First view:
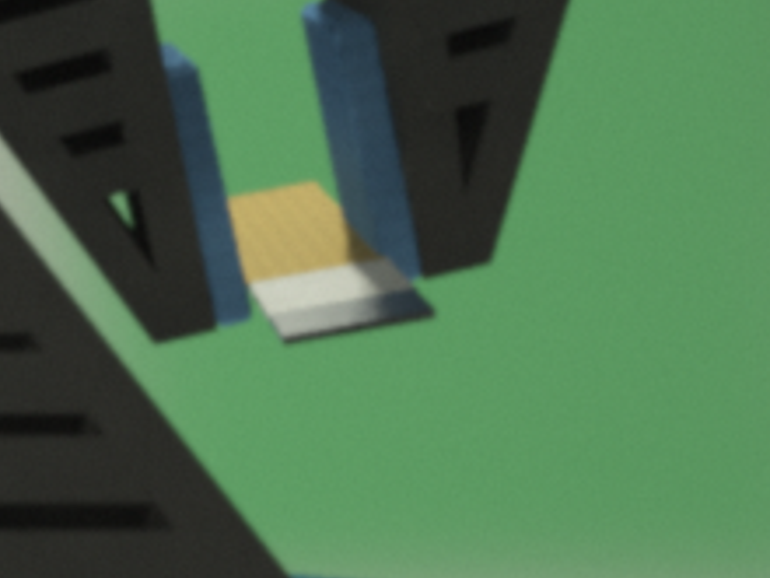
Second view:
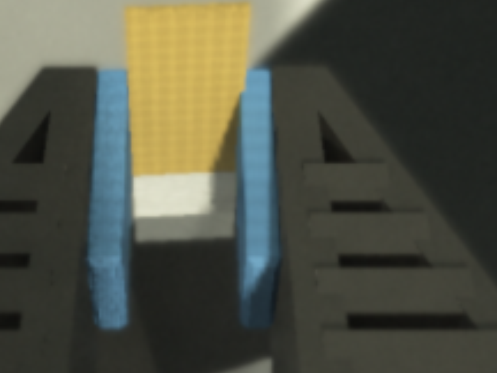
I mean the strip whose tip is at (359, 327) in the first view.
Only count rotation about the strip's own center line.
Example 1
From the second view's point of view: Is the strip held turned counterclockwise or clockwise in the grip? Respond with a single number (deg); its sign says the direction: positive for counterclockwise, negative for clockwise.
+3.6
